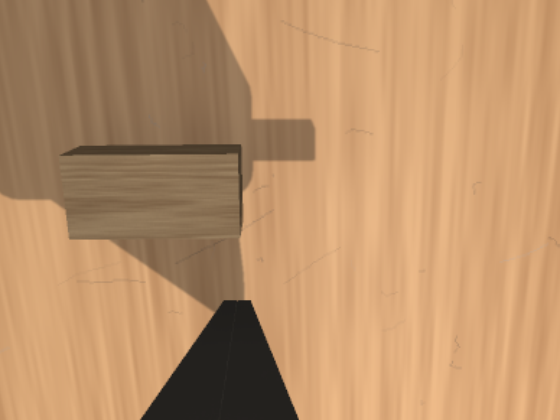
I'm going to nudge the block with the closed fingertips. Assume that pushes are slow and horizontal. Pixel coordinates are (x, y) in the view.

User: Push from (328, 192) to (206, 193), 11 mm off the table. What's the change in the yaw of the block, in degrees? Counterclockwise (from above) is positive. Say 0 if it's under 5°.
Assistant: 0

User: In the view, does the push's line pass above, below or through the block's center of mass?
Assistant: Through it

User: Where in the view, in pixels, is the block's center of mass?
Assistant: (157, 190)

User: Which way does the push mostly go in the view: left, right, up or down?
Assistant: left
